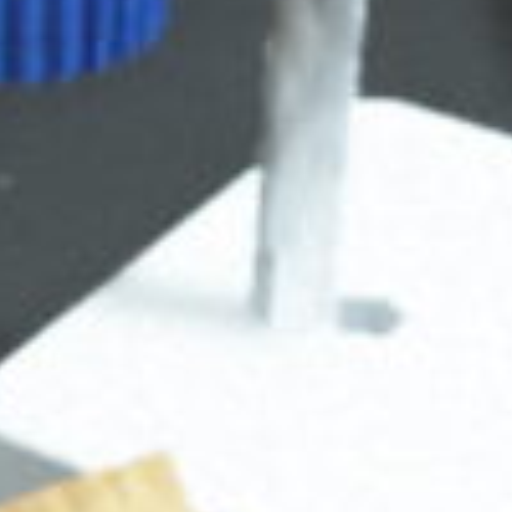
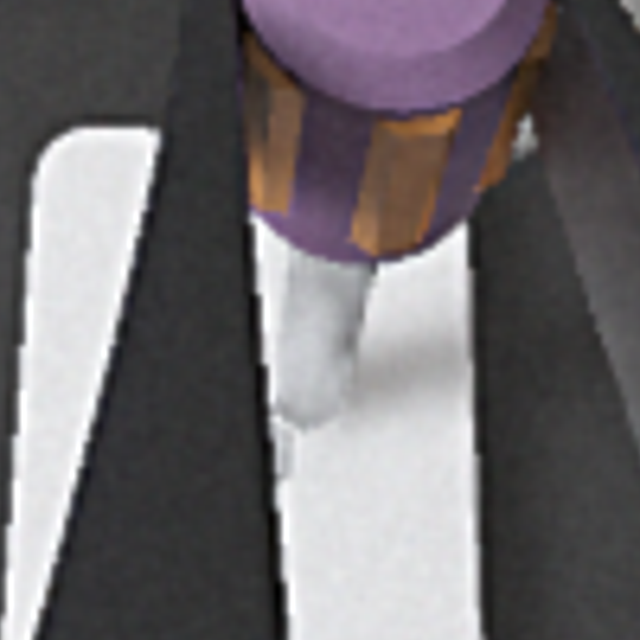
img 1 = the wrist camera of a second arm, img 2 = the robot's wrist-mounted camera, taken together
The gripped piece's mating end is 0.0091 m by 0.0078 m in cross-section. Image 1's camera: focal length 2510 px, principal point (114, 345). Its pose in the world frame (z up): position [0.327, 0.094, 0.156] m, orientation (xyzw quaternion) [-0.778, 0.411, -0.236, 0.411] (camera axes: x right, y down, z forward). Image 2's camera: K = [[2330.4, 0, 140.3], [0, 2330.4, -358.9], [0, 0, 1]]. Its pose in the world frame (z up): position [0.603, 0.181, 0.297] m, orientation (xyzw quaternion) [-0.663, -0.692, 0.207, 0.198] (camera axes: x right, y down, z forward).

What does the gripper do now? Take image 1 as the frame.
Roll the gripped piece 2.5° clockwise, as seen from its upper end. Move the gripped piece 0.75 cm right and 0.32 cm away from the camera. Then slide it straight in.
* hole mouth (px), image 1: (362, 312)
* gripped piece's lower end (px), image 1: (290, 313)
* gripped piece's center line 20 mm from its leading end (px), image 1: (304, 147)
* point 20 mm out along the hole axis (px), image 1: (378, 147)
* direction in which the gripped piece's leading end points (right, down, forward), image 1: [-0.03, 0.83, 0.55]
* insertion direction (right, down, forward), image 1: [-0.03, 0.83, 0.55]
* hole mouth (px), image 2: (260, 451)
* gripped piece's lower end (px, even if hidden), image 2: (305, 397)
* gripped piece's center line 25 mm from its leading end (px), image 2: (317, 335)
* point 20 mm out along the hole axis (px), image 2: (267, 404)
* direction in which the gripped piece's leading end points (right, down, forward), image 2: [0.00, 0.55, 0.84]
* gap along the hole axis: 0.11 cm
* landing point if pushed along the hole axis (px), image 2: (304, 399)
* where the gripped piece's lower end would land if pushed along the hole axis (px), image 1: (290, 322)
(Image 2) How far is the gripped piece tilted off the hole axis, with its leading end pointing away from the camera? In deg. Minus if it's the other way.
0.1
